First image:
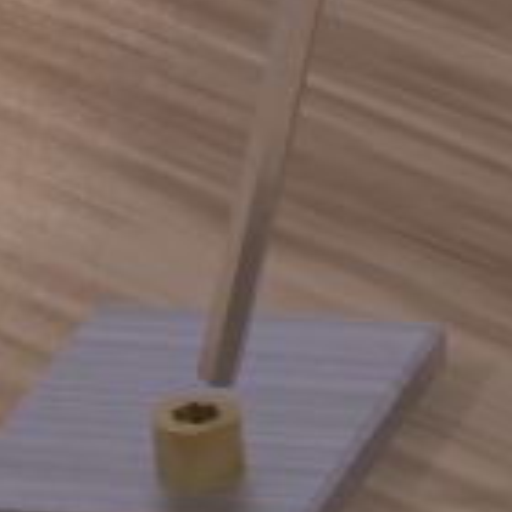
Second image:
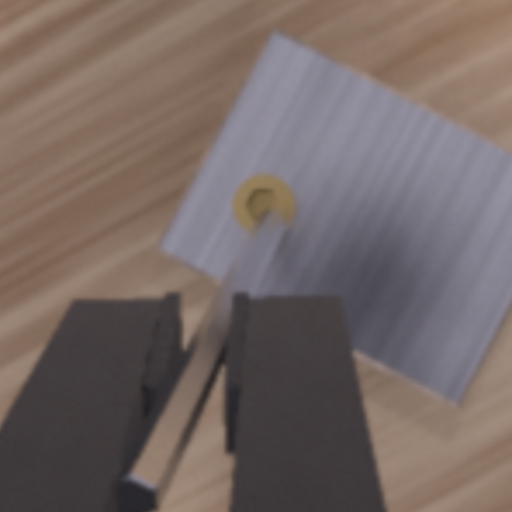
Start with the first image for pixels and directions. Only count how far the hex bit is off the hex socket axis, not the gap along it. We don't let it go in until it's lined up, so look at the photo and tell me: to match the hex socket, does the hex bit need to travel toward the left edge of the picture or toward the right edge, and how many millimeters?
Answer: Toward the left edge, 1.7 mm

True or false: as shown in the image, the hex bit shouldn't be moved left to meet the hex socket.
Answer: False

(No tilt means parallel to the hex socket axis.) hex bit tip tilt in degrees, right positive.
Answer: -15.9

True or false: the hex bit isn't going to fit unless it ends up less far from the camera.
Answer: True

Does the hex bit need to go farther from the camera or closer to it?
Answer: Closer to the camera, by 1.2 mm.
